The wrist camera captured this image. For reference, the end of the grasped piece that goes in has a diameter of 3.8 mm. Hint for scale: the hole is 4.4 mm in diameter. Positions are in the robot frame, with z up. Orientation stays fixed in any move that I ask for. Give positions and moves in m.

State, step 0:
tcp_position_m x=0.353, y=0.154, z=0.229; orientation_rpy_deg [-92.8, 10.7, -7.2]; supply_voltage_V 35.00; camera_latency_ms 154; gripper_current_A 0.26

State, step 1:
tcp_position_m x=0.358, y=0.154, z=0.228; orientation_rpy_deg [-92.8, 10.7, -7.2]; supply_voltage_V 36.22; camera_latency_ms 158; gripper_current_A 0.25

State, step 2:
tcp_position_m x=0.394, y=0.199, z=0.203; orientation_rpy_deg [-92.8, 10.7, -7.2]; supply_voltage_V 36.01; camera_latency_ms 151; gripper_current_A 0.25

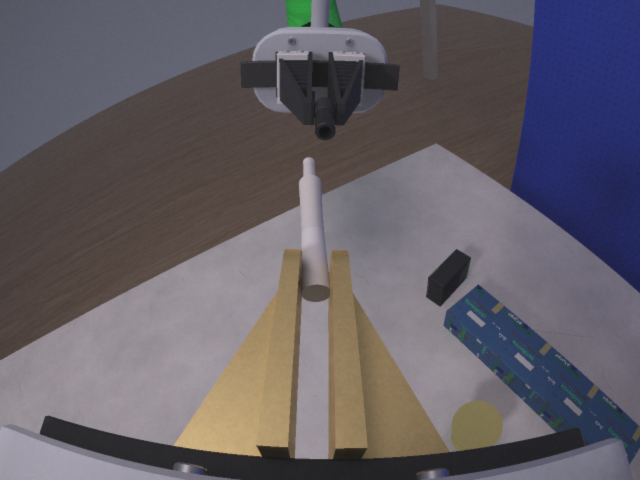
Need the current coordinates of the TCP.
x=0.394, y=0.199, z=0.203
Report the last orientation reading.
[-92.8, 10.7, -7.2]
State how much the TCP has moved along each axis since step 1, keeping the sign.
x=0.036, y=0.045, z=-0.025
